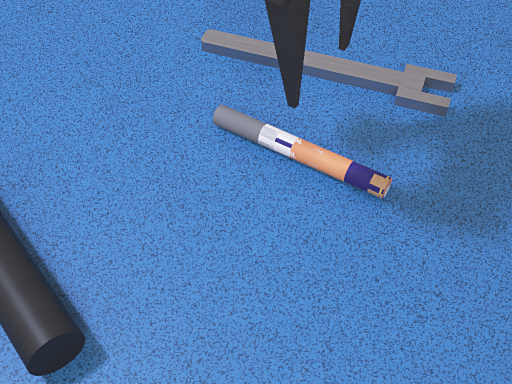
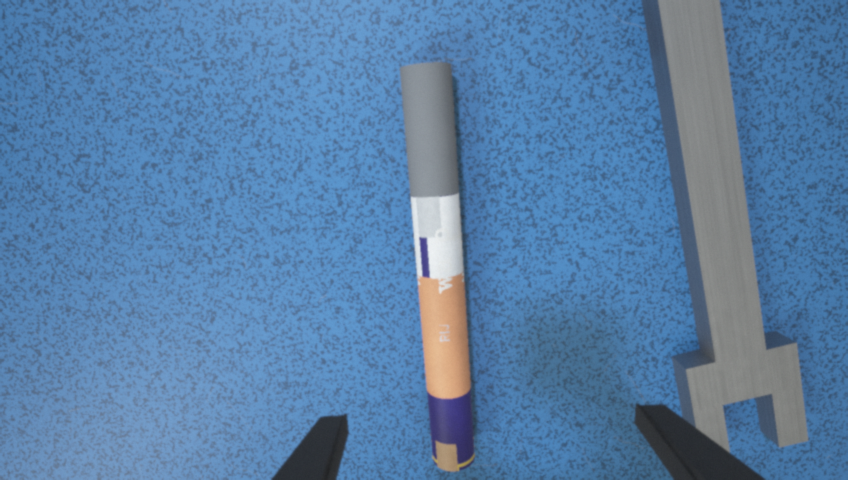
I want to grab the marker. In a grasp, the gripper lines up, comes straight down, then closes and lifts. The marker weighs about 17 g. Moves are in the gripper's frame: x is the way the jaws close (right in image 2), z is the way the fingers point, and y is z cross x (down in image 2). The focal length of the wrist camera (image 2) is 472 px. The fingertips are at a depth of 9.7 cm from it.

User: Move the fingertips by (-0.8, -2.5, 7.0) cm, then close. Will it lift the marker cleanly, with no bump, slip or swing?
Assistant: Yes.

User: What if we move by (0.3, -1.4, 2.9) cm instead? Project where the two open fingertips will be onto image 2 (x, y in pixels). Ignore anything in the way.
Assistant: (376, 308) and (603, 299)

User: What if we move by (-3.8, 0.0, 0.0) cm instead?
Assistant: (168, 430) and (449, 421)

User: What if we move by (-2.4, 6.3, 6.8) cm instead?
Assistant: (328, 465) and (484, 460)
